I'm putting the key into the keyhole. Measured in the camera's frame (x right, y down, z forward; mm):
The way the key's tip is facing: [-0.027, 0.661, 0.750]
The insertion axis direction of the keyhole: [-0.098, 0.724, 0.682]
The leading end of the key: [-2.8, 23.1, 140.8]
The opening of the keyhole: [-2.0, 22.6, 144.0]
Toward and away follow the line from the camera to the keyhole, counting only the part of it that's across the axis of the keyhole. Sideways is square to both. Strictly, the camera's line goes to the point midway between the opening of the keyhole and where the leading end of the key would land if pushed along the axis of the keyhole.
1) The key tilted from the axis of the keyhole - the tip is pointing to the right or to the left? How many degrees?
4 deg right

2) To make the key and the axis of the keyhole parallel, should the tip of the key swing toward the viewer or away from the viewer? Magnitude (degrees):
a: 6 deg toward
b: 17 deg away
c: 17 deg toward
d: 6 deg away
a

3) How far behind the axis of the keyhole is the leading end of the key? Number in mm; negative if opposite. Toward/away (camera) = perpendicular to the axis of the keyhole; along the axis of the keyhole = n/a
-2.8

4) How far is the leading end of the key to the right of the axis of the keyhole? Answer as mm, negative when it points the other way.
-0.7
